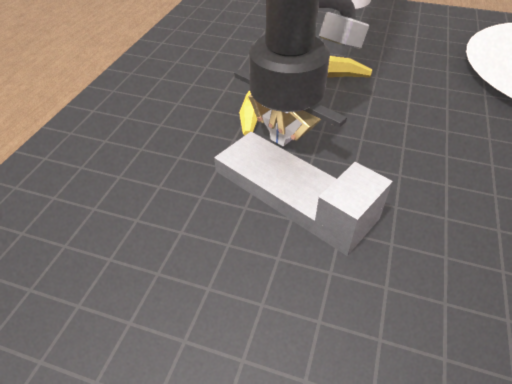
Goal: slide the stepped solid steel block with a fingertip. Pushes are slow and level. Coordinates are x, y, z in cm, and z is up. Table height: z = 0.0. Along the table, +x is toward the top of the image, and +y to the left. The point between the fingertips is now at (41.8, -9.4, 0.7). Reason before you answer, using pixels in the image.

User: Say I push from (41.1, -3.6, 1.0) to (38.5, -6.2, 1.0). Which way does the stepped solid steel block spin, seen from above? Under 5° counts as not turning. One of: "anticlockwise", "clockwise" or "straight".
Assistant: Center of mass: (308, 190)
Path: (227, 138) to (252, 155)
Looking along the push, its line passes 0.1 cm left of the center of mass.
That leaves almost no lever to turn it.
Answer: straight
